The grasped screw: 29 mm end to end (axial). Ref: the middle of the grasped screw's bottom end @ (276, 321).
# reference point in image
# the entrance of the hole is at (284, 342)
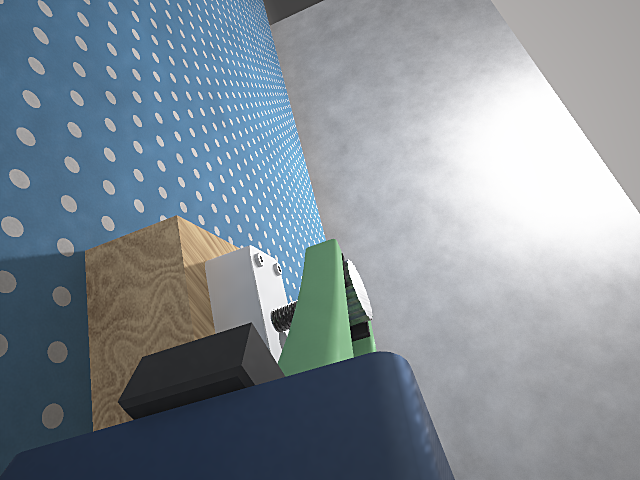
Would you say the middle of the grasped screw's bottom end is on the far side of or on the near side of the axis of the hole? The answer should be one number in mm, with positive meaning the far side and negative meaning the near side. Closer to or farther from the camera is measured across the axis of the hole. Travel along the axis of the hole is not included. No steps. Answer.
-12.9
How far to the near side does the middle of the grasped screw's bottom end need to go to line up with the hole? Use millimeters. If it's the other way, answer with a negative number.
-12.9
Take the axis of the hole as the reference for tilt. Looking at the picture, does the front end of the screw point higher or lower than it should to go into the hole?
lower
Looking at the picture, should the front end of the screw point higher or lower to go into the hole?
higher
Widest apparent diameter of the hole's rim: 27 px
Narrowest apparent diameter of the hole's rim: 9 px
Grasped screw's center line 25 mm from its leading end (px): (348, 293)
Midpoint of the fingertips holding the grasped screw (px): (339, 285)
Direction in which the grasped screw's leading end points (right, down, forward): [-0.90, 0.38, 0.21]
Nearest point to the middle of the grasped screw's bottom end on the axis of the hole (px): (294, 339)
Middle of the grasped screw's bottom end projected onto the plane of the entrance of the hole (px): (265, 324)
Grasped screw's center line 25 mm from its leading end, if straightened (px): (350, 298)
